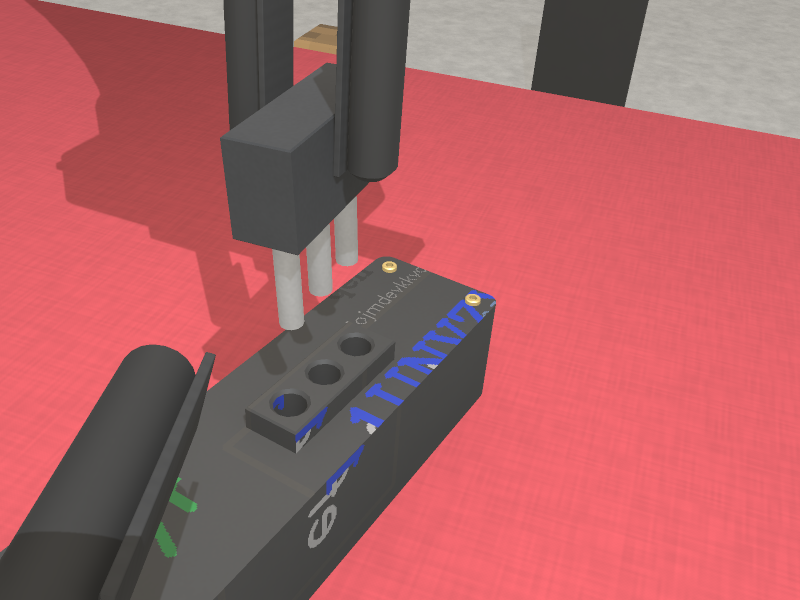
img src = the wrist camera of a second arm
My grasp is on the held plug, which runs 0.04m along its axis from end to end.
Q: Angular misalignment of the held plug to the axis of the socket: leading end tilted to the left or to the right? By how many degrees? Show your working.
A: Leading end at (320, 289)
30 mm back along its center line: (313, 155)
If it were straight, that would be at (321, 154)
The difference has a component of 8.3 px to the left
At about 5.51 px/mm, that's 8.3 / 5.51 = 1.5 mm
Its back end leans asin(1.5 / 30) = 3° that way, so its leading end points to the right
=> 3° right
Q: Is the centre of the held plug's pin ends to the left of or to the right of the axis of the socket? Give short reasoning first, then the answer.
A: Leading end at (320, 289), socket at (324, 371)
Gap along the axis ≈ 20.8 mm
Pushed straight in, it lands at (320, 368)
Its miss has a component of 4.2 px to the left
Scale that way ≈ 4.62 px/mm
Offset = 4.2 / 4.62 = 0.9 mm
=> left
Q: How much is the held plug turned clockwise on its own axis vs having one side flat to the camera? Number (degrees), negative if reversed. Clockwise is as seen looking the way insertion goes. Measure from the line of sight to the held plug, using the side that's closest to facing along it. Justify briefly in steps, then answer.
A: Across its leading end, its midline runs from (311, 287) to (330, 292)
Square to the camera, that would run from (310, 290) to (331, 289)
So it's rolled about 30° clockwise
=> +30
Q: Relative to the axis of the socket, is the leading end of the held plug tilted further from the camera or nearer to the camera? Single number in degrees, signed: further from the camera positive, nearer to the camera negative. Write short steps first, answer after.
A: If it were straight, the held plug would be seen about 55° from end-on
It's seen about 55° from end-on
Its back end leans 55 - 55 = 0°
=> 0
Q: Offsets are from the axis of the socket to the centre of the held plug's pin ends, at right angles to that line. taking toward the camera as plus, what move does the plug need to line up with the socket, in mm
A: +1.2 mm
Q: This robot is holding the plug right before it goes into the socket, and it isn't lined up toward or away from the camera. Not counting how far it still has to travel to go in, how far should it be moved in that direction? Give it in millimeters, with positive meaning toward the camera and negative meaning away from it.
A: +1.2 mm
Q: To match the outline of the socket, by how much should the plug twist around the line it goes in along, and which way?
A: Clockwise, 9°.
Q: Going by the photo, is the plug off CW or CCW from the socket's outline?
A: It's off 9° CCW.
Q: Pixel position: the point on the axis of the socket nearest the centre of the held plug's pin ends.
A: (325, 293)
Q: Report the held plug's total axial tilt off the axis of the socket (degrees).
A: 3
